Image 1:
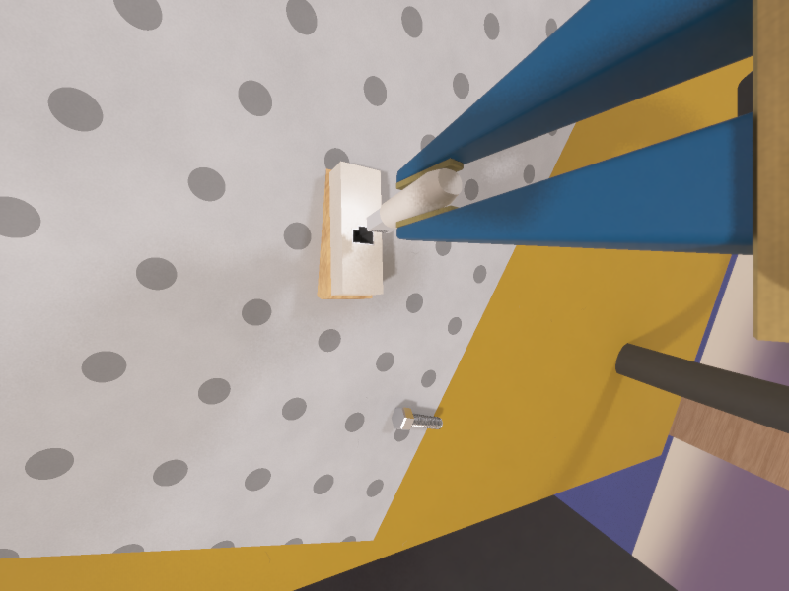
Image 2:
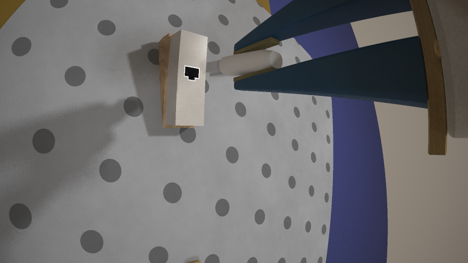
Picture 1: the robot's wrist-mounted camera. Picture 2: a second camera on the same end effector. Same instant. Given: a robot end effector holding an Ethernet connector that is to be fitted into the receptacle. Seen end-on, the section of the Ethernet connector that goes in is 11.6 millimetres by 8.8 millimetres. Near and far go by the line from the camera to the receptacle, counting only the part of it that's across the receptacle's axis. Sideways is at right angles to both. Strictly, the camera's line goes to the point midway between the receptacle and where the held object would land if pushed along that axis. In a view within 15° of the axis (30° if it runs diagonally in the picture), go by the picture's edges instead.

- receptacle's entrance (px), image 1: (363, 236)
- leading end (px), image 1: (377, 225)
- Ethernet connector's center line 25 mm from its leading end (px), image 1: (406, 208)
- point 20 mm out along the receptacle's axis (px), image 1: (381, 228)
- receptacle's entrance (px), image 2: (191, 72)
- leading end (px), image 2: (212, 69)
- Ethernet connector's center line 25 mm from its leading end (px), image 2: (238, 64)
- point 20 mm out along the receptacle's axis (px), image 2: (208, 67)
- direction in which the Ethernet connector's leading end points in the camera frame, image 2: [-0.68, -0.11, 0.72]
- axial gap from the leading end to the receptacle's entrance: 21.2 mm
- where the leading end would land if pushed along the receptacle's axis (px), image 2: (195, 73)
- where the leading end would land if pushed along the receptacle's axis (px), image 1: (358, 235)

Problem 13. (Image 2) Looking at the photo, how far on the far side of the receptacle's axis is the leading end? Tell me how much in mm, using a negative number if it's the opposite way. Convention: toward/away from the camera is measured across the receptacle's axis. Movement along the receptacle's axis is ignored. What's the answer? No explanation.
2.6

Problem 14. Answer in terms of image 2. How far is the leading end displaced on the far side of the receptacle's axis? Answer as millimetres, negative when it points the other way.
2.6

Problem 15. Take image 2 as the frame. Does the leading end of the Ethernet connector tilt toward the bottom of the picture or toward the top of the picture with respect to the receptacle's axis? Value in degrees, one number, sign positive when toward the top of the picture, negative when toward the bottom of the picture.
3

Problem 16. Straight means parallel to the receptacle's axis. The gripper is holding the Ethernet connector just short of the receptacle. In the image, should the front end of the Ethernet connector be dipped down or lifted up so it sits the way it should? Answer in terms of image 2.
down

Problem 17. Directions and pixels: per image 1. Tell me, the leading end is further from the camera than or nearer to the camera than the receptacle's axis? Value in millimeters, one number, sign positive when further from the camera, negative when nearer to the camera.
-2.4
